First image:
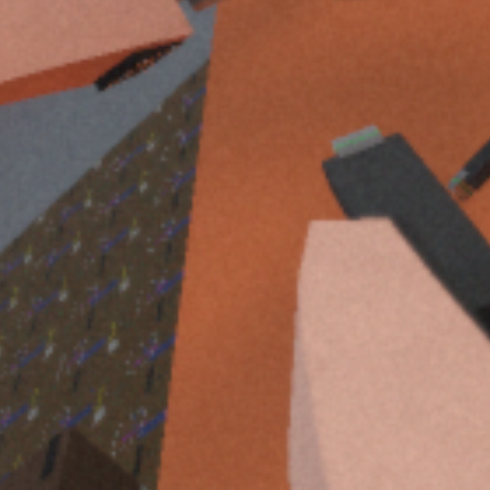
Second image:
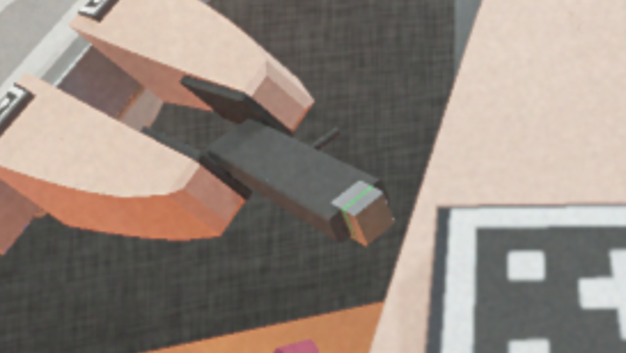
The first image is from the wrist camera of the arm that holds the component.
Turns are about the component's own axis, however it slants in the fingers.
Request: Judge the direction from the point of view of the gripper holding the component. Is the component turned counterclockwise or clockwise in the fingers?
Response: counterclockwise
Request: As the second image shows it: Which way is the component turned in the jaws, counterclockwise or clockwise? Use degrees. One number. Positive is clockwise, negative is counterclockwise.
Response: 22.1
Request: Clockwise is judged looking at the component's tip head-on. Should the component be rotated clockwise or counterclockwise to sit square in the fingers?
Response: counterclockwise
